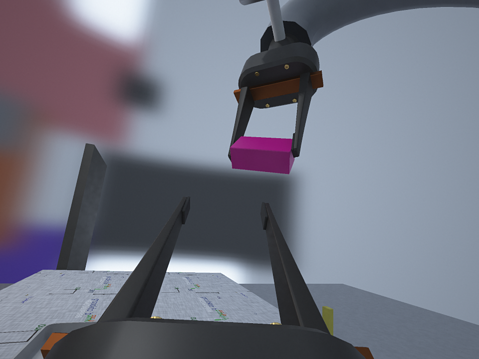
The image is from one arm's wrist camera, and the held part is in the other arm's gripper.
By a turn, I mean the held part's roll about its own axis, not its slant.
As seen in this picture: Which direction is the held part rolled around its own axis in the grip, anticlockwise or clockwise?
Clockwise

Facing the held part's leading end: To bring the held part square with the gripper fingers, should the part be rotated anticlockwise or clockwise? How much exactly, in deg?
10° anticlockwise
